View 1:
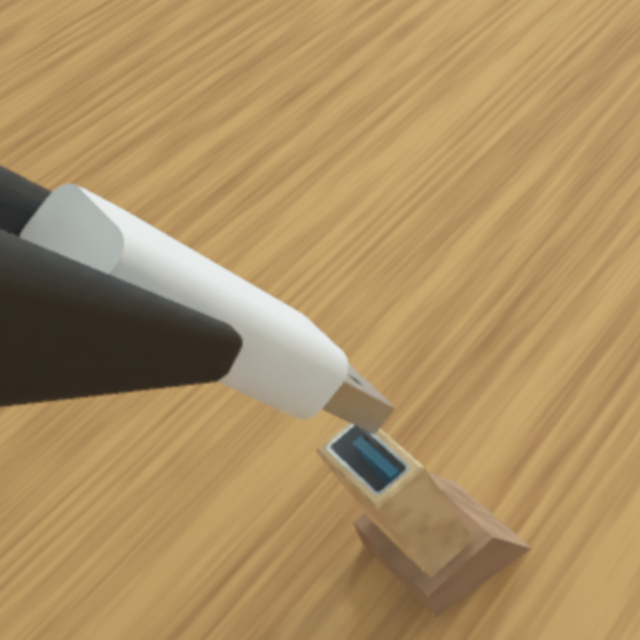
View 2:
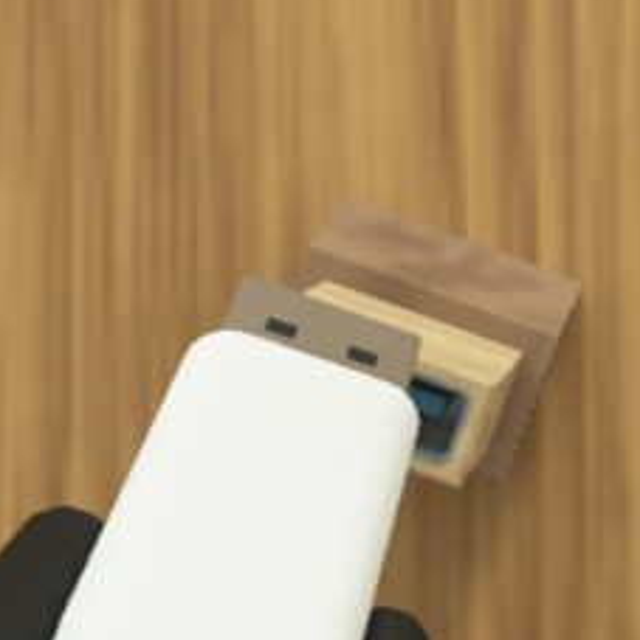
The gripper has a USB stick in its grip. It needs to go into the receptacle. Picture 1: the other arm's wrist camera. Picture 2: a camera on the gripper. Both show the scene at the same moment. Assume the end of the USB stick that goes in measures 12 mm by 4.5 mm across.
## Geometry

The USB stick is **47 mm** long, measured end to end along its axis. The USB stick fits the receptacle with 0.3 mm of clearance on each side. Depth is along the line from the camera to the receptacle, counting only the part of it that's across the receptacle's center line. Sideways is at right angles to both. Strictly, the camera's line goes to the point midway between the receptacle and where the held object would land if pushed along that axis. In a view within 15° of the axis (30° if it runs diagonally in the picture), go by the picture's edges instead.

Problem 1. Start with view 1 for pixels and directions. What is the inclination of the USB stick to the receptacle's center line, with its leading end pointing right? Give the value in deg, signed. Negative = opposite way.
18

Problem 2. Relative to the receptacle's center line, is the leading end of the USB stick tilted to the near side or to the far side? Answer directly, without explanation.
far side

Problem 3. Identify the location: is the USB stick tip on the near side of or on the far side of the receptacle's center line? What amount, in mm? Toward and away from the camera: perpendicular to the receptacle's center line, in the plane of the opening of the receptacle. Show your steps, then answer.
View 1: leading end at x=359, y=397, receptacle at x=367, y=457
View 2: leading end at x=325, y=331, receptacle at x=369, y=398
Let g be the gap along the axis, d the offset away from view 1's camera, and s the offset to the right in view 1
s ≈ 3.8 mm
In view 1 it looks 7.0 mm out along the axis: 0.71 g + 0.7 d - 0.01 s = 7.0
In view 2 it looks -5.3 mm across the axis (down is positive): -0.94 d - 0.33 s = -5.3
Solving: g = 5.7 mm, d = 4.3 mm
=> 4.3 mm to the far side

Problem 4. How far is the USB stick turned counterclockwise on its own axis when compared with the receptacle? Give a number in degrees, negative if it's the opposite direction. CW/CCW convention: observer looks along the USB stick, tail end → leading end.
-2

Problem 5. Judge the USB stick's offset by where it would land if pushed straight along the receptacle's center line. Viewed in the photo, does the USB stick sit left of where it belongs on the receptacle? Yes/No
No

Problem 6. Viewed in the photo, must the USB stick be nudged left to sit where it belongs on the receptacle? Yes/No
Yes

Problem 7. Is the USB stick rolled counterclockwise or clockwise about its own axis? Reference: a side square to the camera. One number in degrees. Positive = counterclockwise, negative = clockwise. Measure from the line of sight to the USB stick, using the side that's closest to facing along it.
-13
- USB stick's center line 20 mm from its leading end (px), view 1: x=257, y=343
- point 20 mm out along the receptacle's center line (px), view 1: x=295, y=360
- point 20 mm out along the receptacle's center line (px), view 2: x=316, y=443
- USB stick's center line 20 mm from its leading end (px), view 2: x=270, y=482
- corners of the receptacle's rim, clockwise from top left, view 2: x=293, y=333, x=469, y=396, x=443, y=462, x=268, y=400
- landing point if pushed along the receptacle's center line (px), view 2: x=340, y=322
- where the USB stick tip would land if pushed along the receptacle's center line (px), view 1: x=378, y=423

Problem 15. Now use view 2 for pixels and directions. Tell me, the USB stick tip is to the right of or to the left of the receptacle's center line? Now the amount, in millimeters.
1.7 mm left

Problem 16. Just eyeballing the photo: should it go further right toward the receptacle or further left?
It should go further right.
